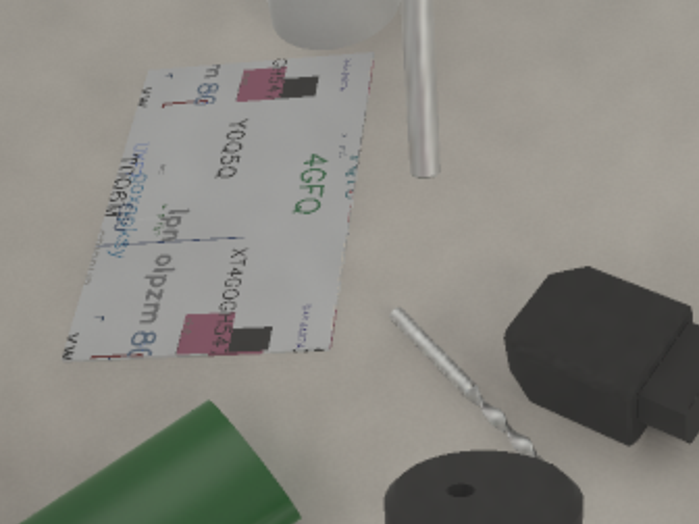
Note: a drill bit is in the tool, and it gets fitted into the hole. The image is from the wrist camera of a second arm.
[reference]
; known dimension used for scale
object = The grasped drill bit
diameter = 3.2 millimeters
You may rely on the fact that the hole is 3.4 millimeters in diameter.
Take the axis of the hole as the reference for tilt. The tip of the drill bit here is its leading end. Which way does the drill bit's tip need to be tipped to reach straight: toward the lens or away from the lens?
Toward the lens, by 4°.

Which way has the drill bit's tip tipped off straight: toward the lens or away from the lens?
Away from the lens, by 4°.

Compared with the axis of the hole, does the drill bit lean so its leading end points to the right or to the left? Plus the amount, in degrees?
Right, 1°

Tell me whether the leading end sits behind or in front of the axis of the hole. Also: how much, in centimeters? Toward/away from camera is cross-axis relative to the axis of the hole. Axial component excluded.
Behind, 0.15 cm
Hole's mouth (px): (460, 490)
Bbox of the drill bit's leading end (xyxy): [410, 170, 440, 179]
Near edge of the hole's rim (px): (461, 497)
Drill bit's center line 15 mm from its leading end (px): (417, 18)
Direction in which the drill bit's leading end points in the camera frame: [0.02, 0.85, 0.53]
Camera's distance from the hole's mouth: 13.3 cm
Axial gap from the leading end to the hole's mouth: 3.57 cm
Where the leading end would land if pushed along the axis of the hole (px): (432, 485)
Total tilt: 4°
